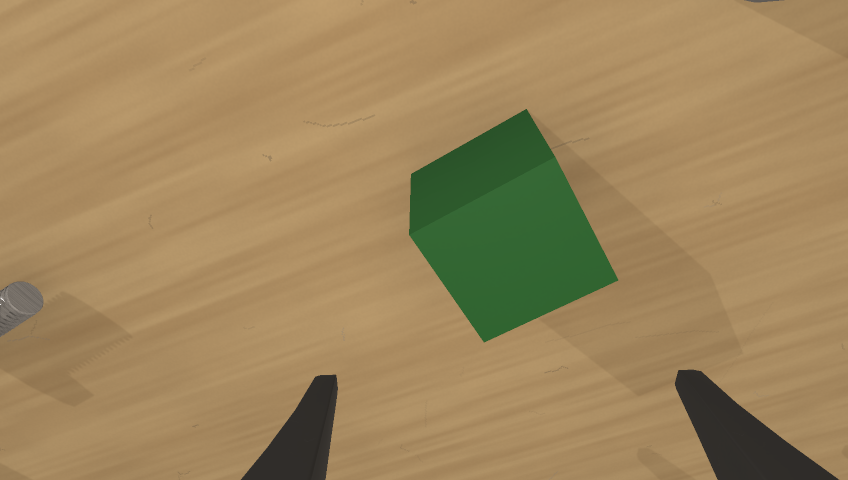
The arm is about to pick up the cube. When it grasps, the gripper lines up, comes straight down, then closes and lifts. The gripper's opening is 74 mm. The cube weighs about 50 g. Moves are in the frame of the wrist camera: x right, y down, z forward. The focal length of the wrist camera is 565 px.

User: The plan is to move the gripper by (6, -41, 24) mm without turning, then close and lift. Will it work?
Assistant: No.

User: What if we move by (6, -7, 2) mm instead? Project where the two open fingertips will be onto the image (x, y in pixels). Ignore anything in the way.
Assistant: (366, 350) and (700, 345)

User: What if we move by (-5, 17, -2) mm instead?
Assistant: (313, 463) and (657, 458)

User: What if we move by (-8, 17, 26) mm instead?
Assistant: (320, 421) and (601, 417)

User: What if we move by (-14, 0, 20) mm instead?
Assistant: (293, 361) and (585, 357)

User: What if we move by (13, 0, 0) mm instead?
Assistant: (396, 381) and (735, 377)
